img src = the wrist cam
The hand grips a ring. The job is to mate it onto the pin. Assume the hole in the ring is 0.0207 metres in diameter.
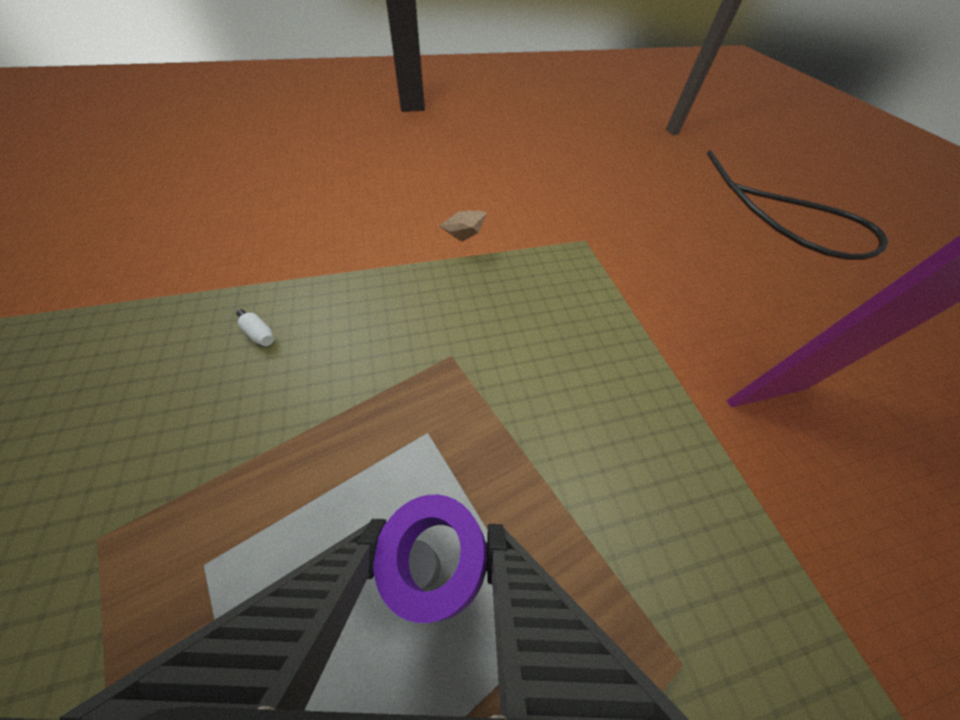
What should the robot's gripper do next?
Tilt the ring's back end 9° to the right and 2° toward the bottom of the picture, pivoting on its leading end. Shift the ring 8.8 mm to the left and 2.0 mm toward the bottom of the picture. Then push it straight on.
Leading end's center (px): [437, 557]
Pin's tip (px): [413, 564]
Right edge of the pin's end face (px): [435, 564]
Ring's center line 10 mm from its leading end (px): [431, 554]
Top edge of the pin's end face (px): [416, 539]
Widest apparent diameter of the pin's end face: 52 px
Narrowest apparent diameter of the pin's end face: 43 px
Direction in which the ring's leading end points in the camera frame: [0.11, 0.59, 0.80]
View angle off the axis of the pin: 8°
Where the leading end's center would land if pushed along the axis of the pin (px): [438, 558]
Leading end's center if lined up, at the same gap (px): [412, 564]
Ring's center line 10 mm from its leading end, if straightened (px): [435, 555]
